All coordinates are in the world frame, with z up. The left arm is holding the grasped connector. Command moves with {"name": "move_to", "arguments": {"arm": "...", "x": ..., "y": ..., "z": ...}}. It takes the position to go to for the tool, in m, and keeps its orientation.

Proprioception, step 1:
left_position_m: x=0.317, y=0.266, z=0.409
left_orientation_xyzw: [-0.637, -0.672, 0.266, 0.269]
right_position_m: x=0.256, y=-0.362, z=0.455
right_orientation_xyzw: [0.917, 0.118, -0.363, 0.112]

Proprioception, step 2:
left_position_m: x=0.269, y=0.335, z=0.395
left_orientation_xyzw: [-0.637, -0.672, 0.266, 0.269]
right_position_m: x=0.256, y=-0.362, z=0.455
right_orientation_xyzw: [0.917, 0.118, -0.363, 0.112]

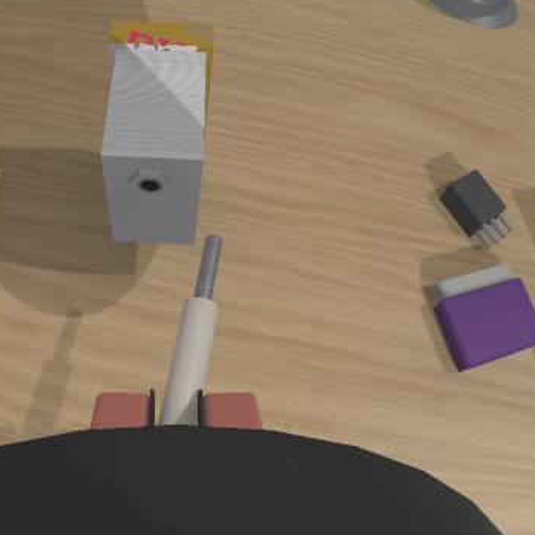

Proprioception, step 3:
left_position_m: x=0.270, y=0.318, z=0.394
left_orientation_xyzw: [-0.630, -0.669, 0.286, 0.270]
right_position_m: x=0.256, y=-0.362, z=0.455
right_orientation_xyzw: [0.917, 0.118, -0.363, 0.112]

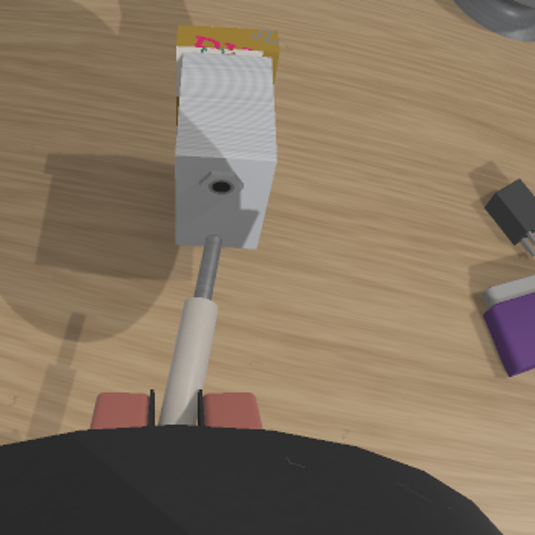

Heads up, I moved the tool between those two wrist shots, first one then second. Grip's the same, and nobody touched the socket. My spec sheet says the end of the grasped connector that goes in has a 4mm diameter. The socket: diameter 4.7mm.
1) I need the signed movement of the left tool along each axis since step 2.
x=0.001, y=-0.017, z=-0.001
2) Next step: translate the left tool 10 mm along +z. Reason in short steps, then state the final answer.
Now at x=0.270, y=0.318, z=0.394
Move by x=0.000, y=0.000, z=0.010
x: 0.270 + 0.000 = 0.270
y: 0.318 + 0.000 = 0.318
z: 0.394 + 0.010 = 0.404
Answer: {"name": "move_to", "arguments": {"arm": "left", "x": 0.270, "y": 0.318, "z": 0.404}}
